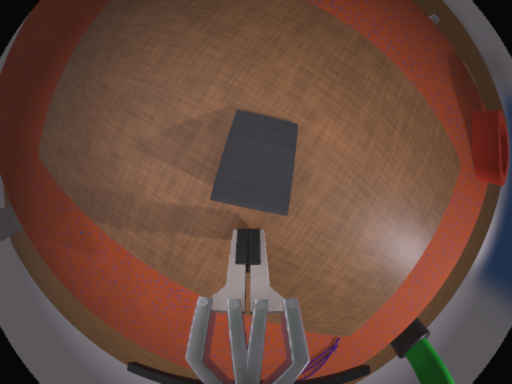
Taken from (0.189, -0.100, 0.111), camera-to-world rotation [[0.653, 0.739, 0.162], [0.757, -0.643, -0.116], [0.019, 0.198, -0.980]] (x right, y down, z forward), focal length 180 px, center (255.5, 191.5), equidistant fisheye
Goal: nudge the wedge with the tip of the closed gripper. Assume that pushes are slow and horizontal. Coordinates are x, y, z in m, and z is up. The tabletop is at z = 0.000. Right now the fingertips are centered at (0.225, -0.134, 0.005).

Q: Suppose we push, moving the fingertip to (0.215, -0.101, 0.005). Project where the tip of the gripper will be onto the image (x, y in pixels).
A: (278, 190)

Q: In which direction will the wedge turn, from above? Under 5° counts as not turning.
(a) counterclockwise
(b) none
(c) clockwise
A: a
